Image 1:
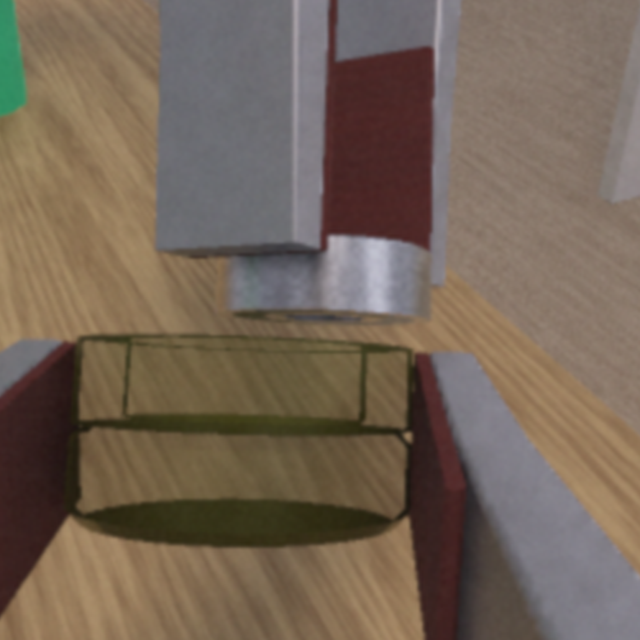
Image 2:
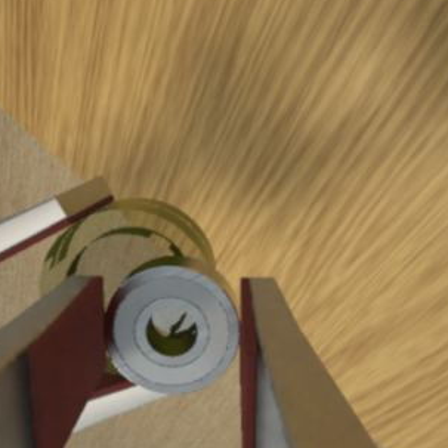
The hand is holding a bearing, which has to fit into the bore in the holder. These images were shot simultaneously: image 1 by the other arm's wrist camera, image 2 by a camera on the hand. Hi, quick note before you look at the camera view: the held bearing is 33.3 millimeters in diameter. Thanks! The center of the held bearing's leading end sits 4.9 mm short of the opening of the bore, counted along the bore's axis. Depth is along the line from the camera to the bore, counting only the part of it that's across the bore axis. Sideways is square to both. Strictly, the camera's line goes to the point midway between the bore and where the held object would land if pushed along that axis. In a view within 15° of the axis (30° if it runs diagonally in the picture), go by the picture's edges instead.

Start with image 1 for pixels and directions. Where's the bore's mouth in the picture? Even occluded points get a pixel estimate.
[249, 344]
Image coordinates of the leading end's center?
[323, 318]
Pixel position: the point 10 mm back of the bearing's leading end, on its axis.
[326, 254]
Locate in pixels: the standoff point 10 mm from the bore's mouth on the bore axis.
[252, 275]
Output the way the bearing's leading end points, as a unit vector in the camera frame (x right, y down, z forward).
[-0.03, 0.99, -0.15]
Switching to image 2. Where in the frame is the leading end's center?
[176, 316]
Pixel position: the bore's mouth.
[126, 295]
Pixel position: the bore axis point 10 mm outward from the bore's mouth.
[118, 308]
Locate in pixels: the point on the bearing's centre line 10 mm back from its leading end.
[171, 332]
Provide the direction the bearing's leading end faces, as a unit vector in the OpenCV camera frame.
[-0.01, -0.21, 0.98]
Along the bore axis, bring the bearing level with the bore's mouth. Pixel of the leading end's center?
[178, 310]
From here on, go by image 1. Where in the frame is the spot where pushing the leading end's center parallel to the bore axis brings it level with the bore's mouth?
[322, 350]
